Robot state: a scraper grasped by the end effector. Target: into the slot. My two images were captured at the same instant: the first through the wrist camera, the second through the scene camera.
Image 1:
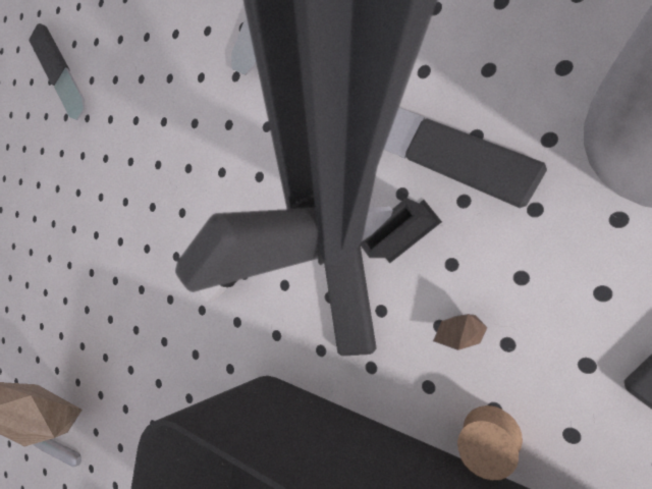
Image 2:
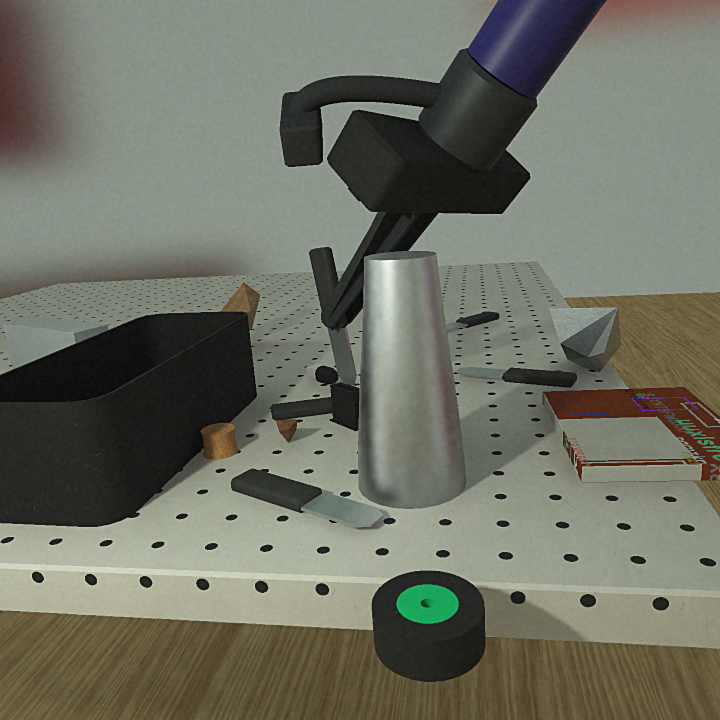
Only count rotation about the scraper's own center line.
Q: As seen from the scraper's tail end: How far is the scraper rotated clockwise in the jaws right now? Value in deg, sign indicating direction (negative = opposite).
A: 8
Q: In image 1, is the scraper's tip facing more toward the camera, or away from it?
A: away
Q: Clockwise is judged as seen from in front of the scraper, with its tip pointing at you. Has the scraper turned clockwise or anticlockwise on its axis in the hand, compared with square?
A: anticlockwise
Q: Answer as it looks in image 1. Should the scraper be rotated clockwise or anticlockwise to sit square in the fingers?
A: anticlockwise
